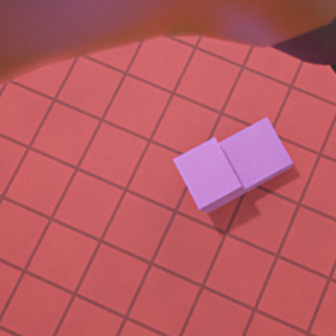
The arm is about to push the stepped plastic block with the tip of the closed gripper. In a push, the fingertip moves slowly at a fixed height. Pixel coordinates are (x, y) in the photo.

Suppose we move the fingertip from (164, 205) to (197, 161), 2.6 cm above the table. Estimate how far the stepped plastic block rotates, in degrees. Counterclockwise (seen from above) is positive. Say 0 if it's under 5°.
-13

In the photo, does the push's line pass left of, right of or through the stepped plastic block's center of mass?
Left of it

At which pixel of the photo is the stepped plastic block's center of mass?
(228, 168)

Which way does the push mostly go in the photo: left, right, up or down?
up
